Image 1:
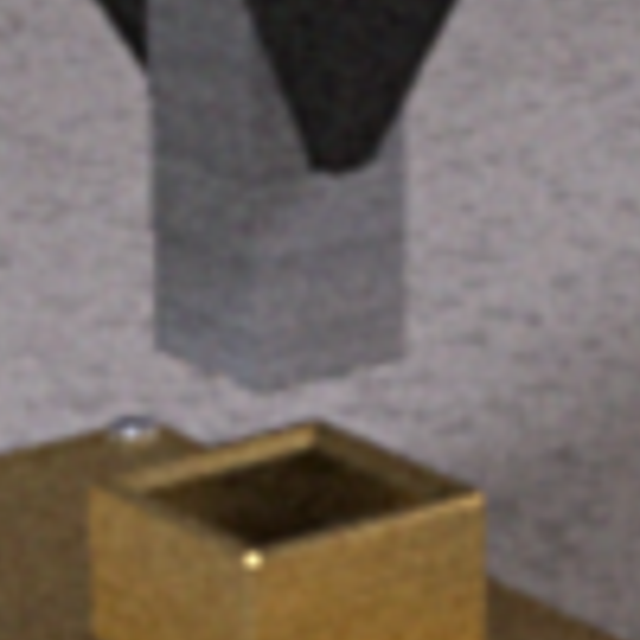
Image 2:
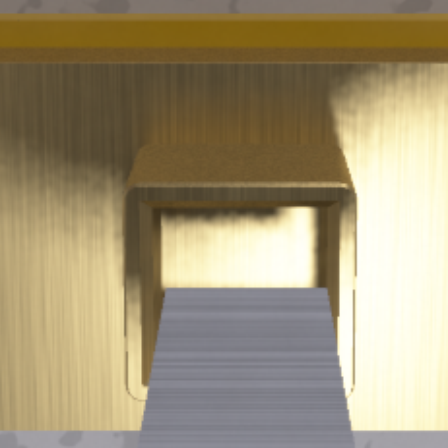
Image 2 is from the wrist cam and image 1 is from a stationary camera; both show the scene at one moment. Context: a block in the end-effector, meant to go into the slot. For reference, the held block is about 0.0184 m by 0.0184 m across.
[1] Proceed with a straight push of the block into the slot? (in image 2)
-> Yes. It's lined up and straight, so push it straight in.
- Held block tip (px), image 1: (280, 355)
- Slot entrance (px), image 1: (286, 484)
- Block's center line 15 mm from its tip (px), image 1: (278, 214)
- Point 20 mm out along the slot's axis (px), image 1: (283, 299)
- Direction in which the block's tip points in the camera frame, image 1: [0.01, 0.97, 0.22]
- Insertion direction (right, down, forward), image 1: [0.01, 0.97, 0.22]
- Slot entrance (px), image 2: (239, 295)
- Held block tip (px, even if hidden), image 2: (246, 360)
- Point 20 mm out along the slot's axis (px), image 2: (238, 377)
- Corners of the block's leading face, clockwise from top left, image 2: (170, 289), (322, 289), (321, 429), (172, 429)
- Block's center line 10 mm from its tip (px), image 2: (246, 409)
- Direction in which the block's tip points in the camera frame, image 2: [0.00, -0.15, 0.99]
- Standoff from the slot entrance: 14.4 mm
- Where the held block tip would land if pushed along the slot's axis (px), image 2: (246, 302)
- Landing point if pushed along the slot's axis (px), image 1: (282, 489)
